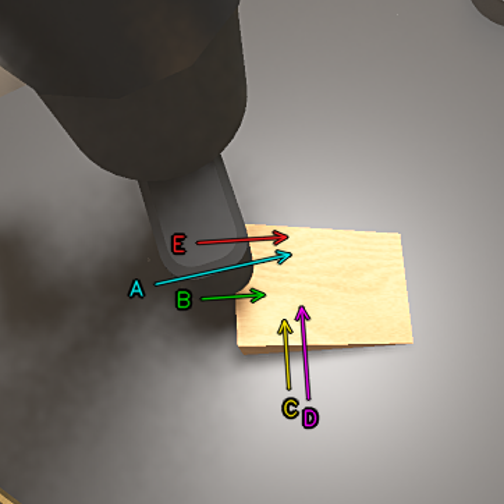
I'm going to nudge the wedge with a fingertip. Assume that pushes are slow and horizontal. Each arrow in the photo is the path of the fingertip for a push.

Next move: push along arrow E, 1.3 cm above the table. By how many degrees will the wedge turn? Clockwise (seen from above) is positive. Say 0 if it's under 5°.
25
